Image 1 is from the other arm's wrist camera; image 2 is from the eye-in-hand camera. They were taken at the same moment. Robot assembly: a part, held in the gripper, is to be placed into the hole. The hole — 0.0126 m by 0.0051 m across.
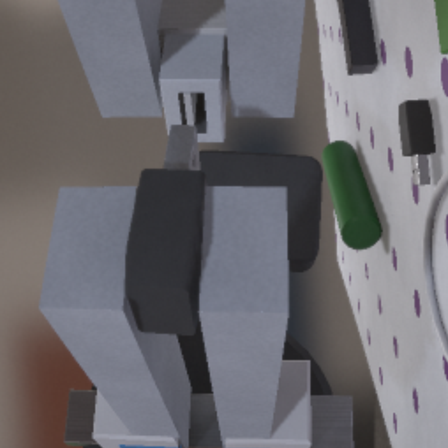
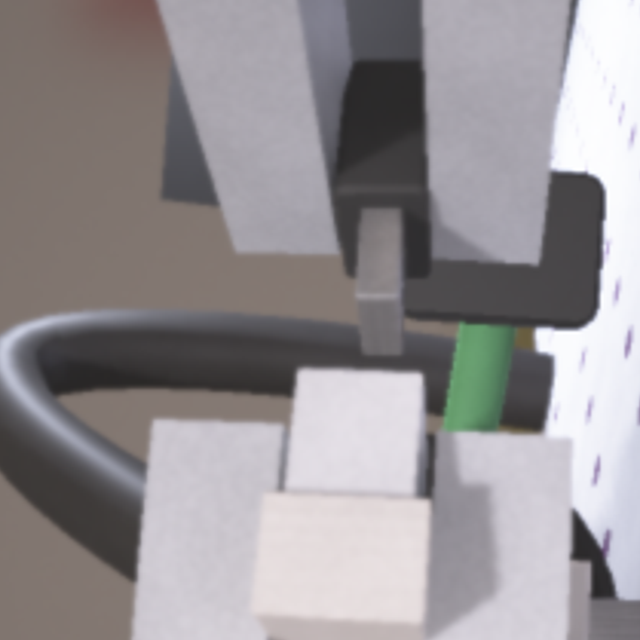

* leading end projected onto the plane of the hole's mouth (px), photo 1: [191, 96]
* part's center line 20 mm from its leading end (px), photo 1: [171, 239]
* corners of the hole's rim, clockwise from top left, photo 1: [177, 92], [204, 92], [207, 133], [183, 133]
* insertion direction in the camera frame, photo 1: [0.04, -0.89, 0.46]
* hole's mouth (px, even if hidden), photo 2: [367, 411]
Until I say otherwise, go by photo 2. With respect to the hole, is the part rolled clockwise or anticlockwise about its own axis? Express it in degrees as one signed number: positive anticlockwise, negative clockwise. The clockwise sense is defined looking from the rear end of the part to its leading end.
0
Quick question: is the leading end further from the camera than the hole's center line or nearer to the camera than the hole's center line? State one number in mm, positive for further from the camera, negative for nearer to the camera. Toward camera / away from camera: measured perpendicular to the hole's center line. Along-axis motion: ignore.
5.1
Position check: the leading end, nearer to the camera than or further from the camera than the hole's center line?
further
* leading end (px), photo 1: [186, 146]
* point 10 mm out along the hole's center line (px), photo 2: [375, 323]
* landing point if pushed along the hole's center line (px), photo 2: [370, 432]
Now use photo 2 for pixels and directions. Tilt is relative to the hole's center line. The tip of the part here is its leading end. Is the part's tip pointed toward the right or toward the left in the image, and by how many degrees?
Toward the right, 2°
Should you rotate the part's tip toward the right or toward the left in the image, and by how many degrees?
Toward the left, 2°
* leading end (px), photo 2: [380, 327]
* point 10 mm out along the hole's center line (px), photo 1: [189, 153]
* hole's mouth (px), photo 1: [193, 113]
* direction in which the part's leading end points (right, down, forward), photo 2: [-0.02, 0.93, -0.37]
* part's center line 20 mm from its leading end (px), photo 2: [387, 184]
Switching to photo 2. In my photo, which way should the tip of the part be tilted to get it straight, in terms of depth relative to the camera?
Away from the camera
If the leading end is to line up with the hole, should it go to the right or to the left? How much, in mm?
0.5 mm left
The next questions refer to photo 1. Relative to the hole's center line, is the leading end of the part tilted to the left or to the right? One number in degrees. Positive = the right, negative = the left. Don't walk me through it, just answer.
3
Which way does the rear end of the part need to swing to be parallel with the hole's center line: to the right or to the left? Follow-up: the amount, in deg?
3° right
